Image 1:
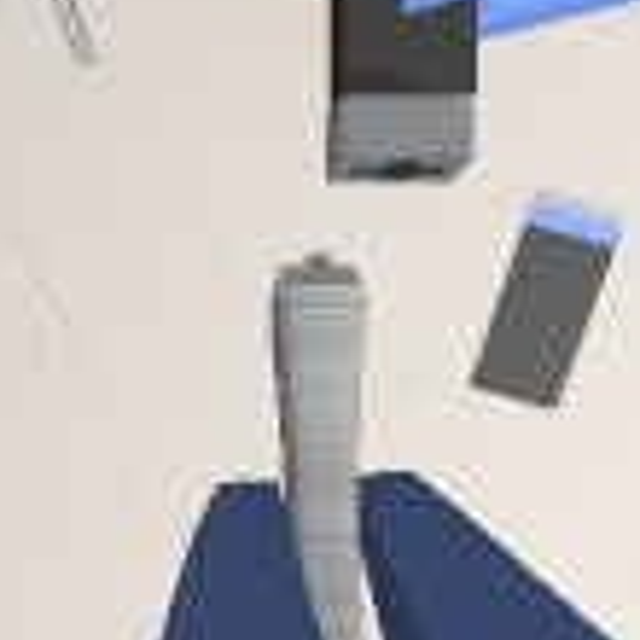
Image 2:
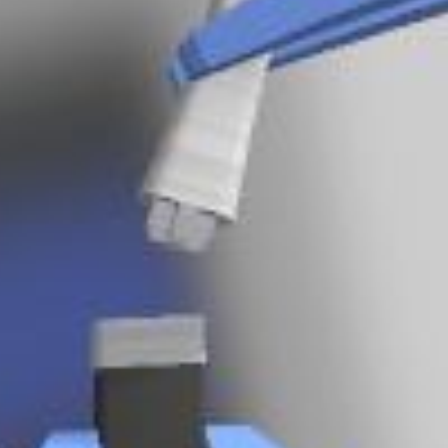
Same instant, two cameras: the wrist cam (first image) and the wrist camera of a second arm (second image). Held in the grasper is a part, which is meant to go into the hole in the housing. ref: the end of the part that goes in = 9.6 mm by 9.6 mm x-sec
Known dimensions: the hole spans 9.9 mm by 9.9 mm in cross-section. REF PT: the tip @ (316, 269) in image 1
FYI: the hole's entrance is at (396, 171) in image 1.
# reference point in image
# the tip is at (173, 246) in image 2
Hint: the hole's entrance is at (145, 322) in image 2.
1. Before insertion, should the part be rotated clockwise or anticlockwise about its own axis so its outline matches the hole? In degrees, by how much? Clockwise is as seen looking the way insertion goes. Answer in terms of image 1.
3° clockwise
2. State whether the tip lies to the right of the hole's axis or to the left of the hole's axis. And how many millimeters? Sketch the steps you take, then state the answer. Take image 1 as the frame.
Tip at (316, 269), hole at (396, 171)
Gap along the axis ≈ 11.8 mm
Pushed straight in, it lands at (319, 161)
Its miss has a component of 78.0 px to the left
Scale that way ≈ 8.98 px/mm
Offset = 78.0 / 8.98 = 8.7 mm
=> 8.7 mm left
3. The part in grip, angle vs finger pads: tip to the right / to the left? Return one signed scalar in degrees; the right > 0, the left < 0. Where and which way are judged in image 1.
3
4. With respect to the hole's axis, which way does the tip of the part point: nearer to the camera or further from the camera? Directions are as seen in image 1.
further
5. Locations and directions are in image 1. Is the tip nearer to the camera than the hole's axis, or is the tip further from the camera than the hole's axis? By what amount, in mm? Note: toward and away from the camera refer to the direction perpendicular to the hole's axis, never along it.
6.3 mm nearer
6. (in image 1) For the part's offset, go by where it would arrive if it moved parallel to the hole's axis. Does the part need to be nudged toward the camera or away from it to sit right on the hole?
Away from it
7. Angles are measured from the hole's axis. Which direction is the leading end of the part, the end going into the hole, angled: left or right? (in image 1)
left
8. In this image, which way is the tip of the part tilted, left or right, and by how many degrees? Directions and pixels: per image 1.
Left, 2 degrees
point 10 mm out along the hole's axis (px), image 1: (394, 259)
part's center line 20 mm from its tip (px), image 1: (319, 436)
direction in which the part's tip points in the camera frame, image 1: [0.02, -0.97, 0.23]
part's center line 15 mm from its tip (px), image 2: (203, 147)
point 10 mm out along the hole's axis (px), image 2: (143, 251)
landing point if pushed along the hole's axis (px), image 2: (175, 325)
